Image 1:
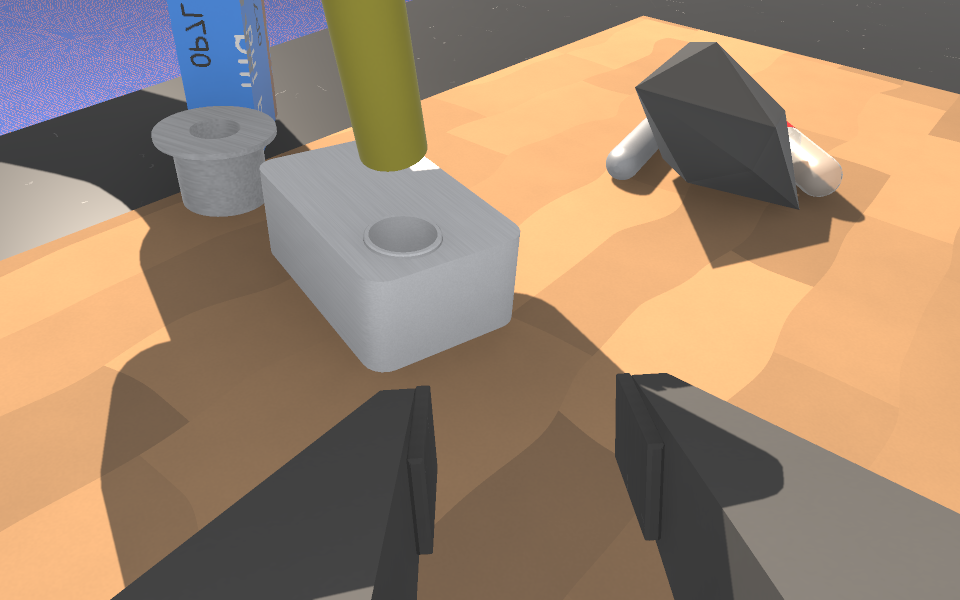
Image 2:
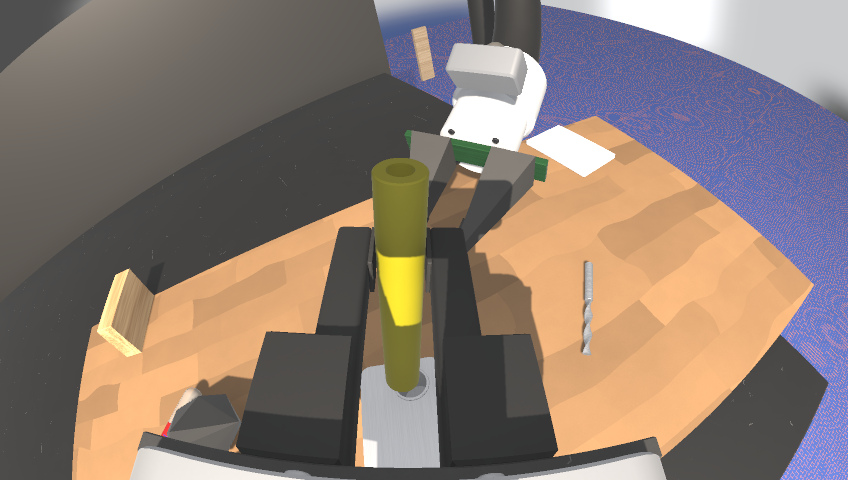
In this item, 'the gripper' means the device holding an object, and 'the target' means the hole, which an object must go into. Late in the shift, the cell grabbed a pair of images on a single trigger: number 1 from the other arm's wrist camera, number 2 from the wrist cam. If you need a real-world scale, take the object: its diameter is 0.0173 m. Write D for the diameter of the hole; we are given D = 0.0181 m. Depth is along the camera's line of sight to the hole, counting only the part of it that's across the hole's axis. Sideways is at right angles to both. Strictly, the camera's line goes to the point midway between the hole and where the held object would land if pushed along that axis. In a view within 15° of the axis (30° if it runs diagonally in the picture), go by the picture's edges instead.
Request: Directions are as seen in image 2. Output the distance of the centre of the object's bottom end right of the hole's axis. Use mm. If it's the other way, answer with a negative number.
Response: -2.6
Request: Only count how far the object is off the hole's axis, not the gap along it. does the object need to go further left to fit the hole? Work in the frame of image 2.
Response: no
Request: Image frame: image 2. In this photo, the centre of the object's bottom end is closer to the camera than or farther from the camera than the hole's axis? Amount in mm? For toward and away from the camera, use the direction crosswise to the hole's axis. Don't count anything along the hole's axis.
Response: 5.1 mm closer
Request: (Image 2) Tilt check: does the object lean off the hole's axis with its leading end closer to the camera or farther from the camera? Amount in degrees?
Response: 0°
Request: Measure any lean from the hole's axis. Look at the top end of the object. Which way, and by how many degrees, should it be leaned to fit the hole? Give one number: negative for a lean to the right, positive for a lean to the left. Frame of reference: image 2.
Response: +14°
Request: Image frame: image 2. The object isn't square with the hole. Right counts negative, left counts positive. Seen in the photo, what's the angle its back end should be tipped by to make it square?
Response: 14°
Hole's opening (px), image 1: [403, 233]
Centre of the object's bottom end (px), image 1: [393, 150]
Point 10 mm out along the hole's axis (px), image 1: [402, 200]
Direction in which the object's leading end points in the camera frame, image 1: [0.07, 0.67, 0.74]
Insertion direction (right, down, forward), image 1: [-0.06, 0.80, 0.60]
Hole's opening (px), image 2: [410, 383]
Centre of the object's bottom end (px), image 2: [402, 377]
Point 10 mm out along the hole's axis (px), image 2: [407, 376]
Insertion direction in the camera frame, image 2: [0.17, 0.69, 0.70]
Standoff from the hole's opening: 21.3 mm
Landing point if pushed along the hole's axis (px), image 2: [410, 392]
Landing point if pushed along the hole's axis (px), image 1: [394, 223]
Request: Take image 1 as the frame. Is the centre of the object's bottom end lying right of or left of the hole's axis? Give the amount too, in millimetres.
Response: 2.2 mm left
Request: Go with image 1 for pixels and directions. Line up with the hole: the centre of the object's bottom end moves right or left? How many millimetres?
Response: 2.2 mm right
